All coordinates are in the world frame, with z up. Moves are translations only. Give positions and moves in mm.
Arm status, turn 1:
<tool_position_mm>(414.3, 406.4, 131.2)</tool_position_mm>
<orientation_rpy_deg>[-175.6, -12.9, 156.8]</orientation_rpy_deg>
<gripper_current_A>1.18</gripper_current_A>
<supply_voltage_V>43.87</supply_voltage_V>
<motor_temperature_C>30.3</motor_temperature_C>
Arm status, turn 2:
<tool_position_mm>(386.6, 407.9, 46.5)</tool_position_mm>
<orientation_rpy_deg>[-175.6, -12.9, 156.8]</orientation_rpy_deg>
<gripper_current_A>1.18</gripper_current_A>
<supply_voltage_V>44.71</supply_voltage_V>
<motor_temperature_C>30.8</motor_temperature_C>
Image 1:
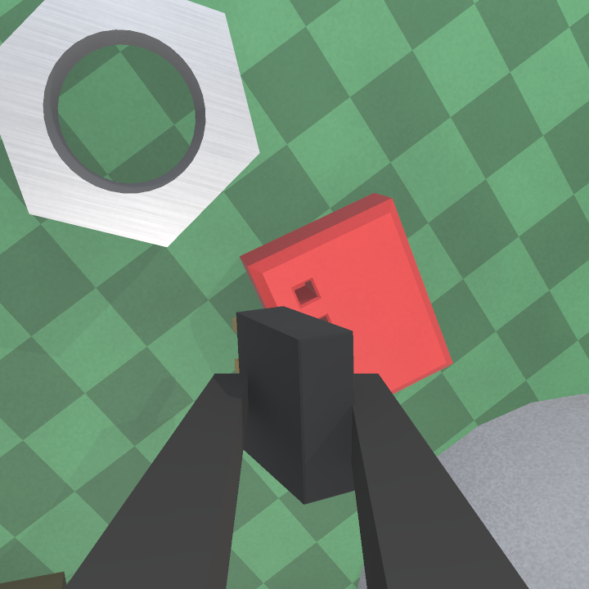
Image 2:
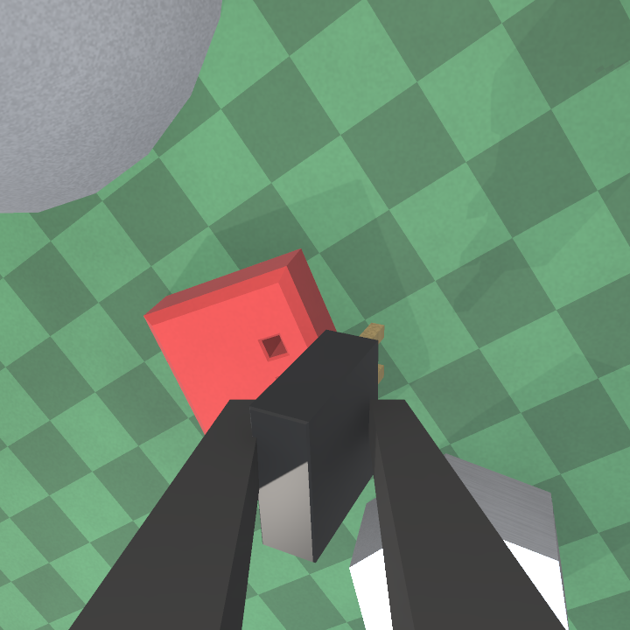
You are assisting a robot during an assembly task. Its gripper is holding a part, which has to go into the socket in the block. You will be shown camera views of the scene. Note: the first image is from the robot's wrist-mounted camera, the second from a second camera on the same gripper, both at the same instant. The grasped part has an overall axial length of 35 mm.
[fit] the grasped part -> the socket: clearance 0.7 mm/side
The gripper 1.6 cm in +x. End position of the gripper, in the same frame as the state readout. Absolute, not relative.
(402.6, 407.9, 46.5)
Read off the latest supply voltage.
44.71 V
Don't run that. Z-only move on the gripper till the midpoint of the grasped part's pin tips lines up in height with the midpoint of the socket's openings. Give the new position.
(386.6, 407.9, 45.3)
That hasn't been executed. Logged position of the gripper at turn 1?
(414.3, 406.4, 131.2)
